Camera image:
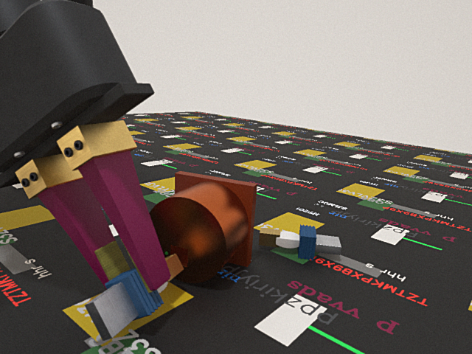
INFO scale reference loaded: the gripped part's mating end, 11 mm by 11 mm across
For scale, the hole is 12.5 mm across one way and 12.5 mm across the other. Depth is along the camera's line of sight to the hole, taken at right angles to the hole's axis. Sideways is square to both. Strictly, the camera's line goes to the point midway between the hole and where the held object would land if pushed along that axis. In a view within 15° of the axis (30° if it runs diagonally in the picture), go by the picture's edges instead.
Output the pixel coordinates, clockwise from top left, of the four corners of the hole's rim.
[170, 245], [187, 249], [187, 266], [170, 262]

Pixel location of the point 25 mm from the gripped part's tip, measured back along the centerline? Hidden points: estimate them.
[149, 282]

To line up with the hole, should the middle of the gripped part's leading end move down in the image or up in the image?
up

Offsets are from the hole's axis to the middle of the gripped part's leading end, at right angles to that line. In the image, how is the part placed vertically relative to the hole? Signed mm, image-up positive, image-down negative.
-1.5 mm

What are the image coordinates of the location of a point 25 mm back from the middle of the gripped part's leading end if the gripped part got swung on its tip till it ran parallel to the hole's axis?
[151, 282]

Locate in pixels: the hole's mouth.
[178, 256]

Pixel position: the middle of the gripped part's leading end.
[173, 263]

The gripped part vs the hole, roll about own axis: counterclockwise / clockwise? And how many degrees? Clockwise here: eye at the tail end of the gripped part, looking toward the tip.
33° counterclockwise

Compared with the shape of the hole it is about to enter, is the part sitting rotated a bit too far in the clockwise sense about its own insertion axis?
No

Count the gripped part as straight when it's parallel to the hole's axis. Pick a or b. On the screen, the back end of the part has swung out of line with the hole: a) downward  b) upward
b

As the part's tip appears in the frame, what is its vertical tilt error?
Tip tilted down

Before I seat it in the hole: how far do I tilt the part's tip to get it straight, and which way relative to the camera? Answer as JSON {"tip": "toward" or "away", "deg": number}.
{"tip": "away", "deg": 2}

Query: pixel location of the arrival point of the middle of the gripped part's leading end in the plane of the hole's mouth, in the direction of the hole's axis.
[181, 257]

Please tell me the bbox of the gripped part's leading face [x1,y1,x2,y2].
[164, 253, 183, 273]

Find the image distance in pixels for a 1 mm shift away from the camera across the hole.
1.2

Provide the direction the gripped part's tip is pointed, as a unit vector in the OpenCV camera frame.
[0.39, -0.23, 0.89]
